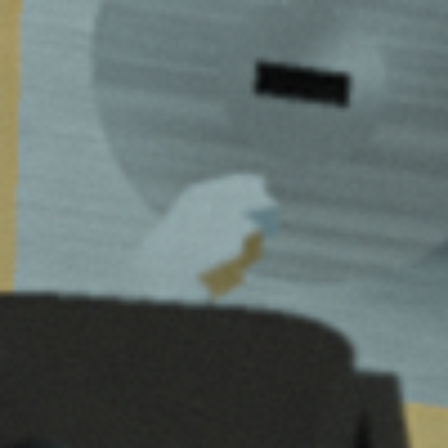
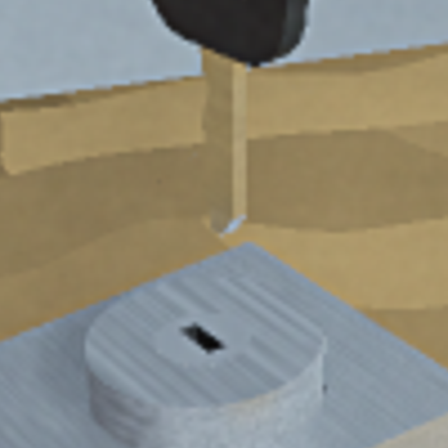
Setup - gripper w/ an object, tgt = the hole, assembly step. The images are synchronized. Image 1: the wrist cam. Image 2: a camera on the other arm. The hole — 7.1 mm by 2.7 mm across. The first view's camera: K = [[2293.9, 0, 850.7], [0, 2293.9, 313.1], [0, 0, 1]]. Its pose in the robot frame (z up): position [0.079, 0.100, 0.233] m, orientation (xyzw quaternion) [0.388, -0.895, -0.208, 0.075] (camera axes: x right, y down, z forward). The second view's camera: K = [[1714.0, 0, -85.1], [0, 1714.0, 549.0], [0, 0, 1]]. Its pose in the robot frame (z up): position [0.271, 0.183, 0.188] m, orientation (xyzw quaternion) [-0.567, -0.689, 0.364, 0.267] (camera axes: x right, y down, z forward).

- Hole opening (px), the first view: (302, 83)
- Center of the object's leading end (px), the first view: (250, 190)
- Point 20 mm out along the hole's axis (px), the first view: (230, 153)
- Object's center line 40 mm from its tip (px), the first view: (67, 438)
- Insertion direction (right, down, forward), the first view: [0.01, -0.32, 0.95]
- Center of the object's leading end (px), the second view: (223, 230)
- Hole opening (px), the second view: (202, 338)
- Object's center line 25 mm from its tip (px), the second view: (222, 40)
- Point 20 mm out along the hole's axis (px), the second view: (195, 204)
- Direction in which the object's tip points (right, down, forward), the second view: [0.11, 0.80, 0.60]
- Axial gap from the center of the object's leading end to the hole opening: 14.8 mm
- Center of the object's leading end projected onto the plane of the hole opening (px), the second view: (227, 327)
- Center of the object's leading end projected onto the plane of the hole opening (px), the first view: (301, 136)
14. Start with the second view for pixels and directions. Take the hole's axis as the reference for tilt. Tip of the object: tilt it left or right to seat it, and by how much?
Right by 2°
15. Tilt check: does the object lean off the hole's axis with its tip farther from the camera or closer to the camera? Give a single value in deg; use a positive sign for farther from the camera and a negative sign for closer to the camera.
-3
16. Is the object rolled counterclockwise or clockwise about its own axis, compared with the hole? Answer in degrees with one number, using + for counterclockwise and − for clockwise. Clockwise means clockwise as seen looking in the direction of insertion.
4
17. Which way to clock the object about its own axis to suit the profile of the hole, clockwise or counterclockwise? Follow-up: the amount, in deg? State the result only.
Clockwise, 4 degrees
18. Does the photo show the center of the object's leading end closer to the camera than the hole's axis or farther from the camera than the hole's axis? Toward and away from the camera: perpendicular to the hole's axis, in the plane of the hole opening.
Farther
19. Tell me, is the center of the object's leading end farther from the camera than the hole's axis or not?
Yes
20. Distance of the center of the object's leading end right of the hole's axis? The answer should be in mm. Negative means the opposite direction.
3.3
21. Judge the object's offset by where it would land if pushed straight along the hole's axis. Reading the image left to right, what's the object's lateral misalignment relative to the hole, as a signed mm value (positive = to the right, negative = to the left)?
+3.3 mm
